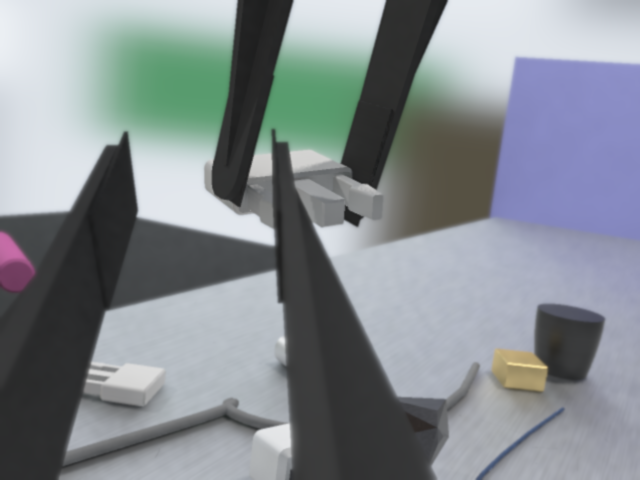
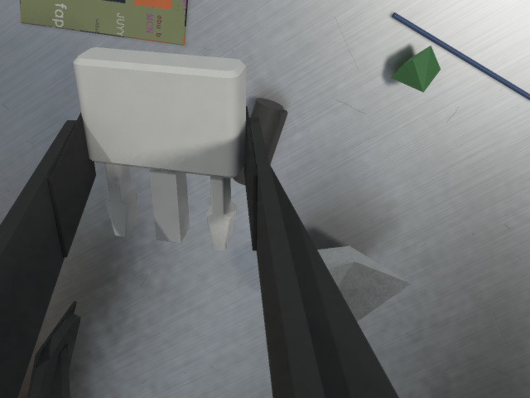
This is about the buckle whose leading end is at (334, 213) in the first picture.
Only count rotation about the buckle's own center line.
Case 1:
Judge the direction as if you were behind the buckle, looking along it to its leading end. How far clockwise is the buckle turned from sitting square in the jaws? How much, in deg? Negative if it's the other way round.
16.7
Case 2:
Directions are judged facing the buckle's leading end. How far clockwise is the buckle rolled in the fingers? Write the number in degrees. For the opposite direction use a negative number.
-16.7
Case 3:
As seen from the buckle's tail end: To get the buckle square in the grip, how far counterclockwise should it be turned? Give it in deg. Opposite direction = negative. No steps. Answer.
16.7
